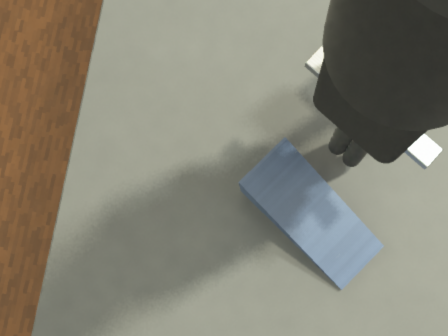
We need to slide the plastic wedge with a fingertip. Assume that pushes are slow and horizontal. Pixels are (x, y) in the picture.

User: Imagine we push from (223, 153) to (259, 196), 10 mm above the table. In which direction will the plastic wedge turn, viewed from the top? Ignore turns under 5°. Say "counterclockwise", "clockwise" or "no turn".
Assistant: counterclockwise
